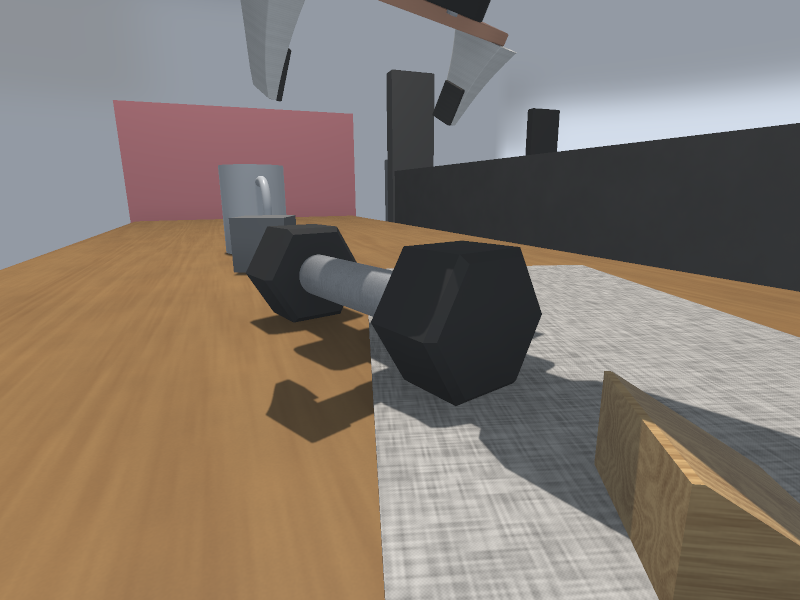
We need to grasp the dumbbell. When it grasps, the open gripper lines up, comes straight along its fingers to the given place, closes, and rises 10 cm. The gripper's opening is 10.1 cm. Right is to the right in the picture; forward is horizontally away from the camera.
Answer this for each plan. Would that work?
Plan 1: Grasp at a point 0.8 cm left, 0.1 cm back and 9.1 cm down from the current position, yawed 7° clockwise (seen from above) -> Yes.
